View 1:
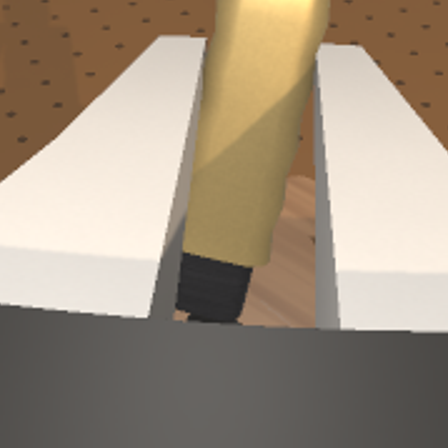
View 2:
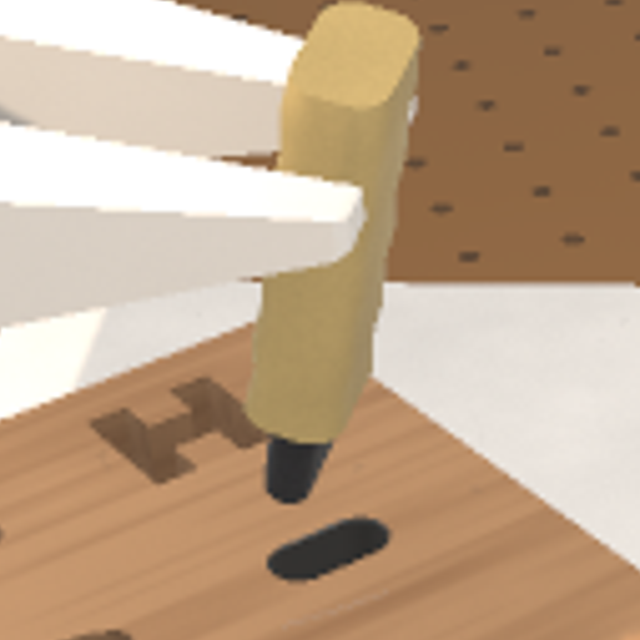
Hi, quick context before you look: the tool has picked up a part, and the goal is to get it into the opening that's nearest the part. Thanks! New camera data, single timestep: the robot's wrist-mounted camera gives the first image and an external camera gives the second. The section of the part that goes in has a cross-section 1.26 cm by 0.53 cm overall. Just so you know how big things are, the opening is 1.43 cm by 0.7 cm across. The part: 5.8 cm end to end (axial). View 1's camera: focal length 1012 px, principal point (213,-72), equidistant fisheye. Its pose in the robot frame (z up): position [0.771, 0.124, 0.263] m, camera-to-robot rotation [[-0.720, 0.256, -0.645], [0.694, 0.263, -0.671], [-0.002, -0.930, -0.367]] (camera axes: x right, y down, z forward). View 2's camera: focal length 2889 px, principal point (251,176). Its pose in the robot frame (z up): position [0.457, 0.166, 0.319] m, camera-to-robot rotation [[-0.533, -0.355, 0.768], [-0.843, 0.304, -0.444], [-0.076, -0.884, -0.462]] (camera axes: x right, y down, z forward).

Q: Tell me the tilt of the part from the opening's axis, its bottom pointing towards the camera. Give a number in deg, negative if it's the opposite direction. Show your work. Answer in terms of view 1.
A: If it were straight, the part would be seen about 47° from end-on
It's seen about 59° from end-on
Its top leans 59 - 47 = 12° further from the camera, so its bottom points nearer to the camera
Final answer: 12

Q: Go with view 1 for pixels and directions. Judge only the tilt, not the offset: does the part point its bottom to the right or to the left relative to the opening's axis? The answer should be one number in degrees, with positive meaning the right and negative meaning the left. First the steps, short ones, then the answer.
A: Bottom at (204,308)
50 mm back along its center line: (269,27)
If it were straight, that would be at (201,47)
The difference has a component of 68.9 px to the right
At about 6.85 px/mm, that's 68.9 / 6.85 = 10.1 mm
Its top leans asin(10.1 / 50) = 12° that way, so its bottom points to the left
Final answer: -12

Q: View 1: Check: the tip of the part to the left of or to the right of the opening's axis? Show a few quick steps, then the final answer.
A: Bottom at (204,308), opening at (222,331)
Gap along the axis ≈ 8.7 mm
Pushed straight in, it lands at (204,344)
Its miss has a component of 17.7 px to the left
Scale that way ≈ 5.79 px/mm
Offset = 17.7 / 5.79 = 3.1 mm
Final answer: Left

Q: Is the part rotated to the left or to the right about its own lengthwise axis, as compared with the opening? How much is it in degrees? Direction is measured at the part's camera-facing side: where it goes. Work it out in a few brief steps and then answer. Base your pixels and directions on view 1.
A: Across its bottom, its midline runs from (169,300) to (238,316)
Matched to the opening, that would run from (180,292) to (228,325)
So it's rolled about 38° to the right
Final answer: 38° right

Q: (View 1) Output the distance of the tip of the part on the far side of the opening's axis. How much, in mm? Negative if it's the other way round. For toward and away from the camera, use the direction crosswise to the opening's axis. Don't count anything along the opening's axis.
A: -3.4

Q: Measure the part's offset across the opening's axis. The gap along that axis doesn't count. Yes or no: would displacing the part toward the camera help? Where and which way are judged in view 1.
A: No

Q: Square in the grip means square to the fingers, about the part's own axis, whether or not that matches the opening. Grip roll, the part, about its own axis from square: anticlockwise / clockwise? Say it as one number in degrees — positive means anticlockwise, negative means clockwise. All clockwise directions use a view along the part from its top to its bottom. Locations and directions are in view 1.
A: -3
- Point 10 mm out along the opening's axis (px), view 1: (222,289)
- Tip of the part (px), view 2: (298,465)
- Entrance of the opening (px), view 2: (329,548)
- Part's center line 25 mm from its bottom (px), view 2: (321,300)
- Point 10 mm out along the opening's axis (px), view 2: (323,472)
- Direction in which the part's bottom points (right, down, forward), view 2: [-0.08, 0.75, 0.66]
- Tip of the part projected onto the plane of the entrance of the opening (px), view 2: (303,531)

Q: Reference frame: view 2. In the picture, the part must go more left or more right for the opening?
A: More right

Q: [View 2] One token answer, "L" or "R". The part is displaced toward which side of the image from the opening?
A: L

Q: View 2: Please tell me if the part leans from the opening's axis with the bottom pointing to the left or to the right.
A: Left

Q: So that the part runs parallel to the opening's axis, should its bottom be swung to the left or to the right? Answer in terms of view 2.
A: Right
